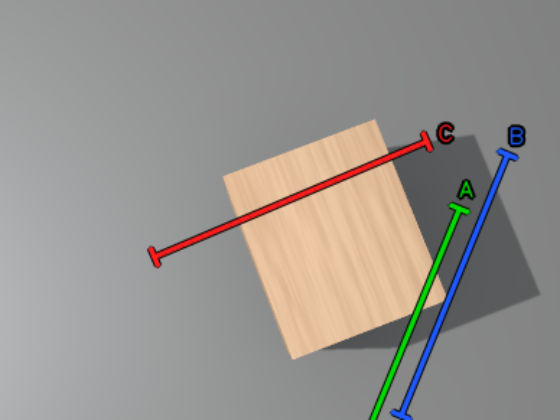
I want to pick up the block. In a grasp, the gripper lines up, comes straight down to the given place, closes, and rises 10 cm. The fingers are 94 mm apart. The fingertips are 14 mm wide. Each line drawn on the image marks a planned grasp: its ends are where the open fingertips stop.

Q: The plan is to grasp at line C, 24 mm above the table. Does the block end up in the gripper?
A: Yes
